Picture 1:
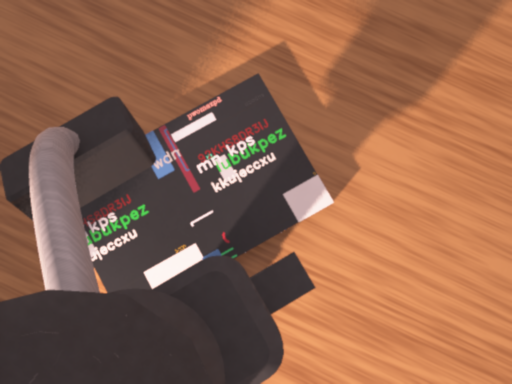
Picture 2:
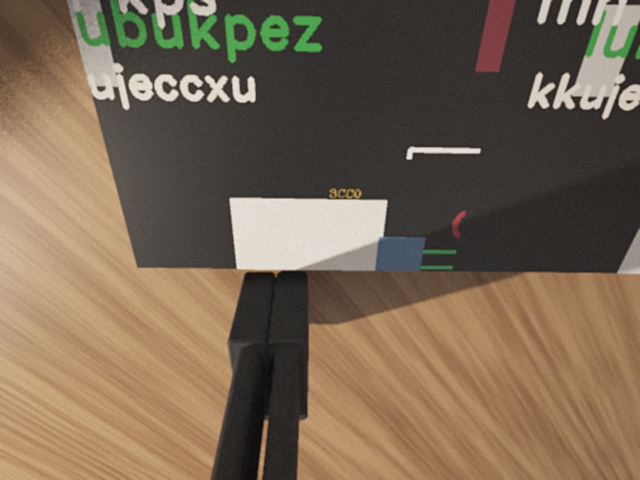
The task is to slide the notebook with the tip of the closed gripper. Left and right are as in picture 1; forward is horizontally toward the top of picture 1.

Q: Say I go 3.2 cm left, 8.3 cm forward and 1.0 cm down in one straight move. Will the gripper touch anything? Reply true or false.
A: true
